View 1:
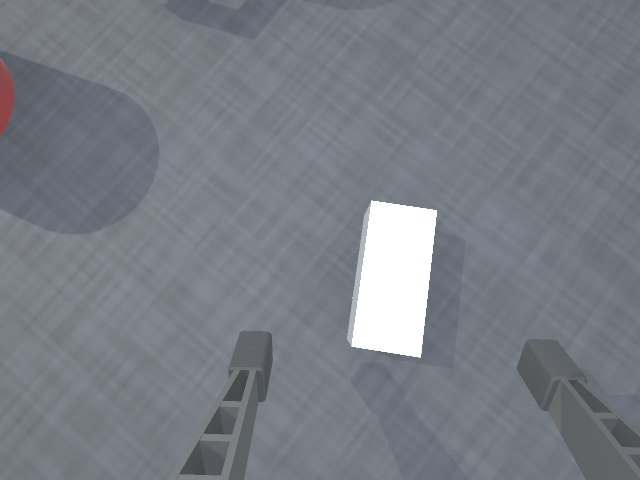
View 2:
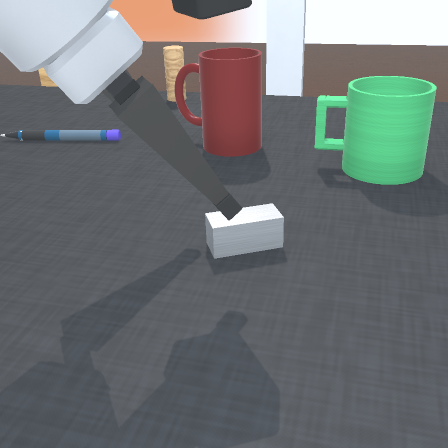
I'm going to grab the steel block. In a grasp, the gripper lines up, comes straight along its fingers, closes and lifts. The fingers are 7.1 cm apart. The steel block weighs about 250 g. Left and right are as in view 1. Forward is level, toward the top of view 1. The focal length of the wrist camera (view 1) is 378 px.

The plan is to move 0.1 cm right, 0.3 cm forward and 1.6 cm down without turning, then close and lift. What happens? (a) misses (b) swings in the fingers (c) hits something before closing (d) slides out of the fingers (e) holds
a

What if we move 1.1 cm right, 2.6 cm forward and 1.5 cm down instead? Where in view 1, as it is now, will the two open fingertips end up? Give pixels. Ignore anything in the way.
(311, 262) and (522, 268)

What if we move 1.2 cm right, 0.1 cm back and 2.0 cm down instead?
(316, 343) and (527, 349)

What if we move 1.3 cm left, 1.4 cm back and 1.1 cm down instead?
(235, 388) and (464, 395)

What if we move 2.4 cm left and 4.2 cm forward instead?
(196, 205) and (429, 211)

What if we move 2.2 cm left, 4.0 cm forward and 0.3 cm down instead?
(204, 215) and (432, 220)
